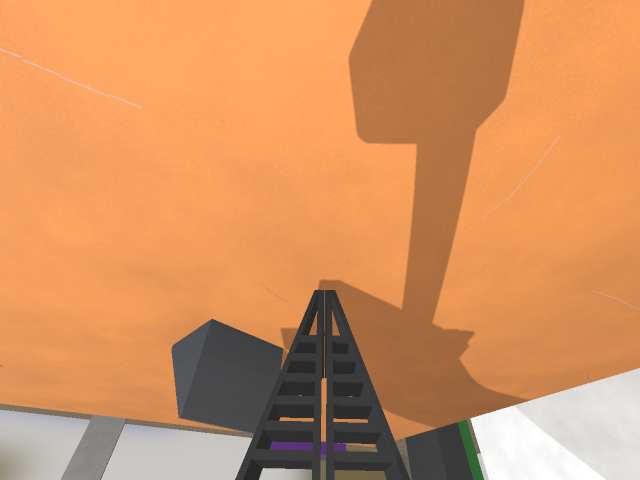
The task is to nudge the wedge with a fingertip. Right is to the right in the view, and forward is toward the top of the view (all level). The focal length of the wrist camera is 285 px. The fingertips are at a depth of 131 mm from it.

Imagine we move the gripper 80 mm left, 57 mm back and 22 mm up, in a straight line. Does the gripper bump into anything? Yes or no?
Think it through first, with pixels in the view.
Path of the gripper's tip: (324, 297) to (178, 387)
Height above the table: 9 mm to 31 mm
After 61 mm, a finger hits the wedge at (193, 420).
Answer: Yes
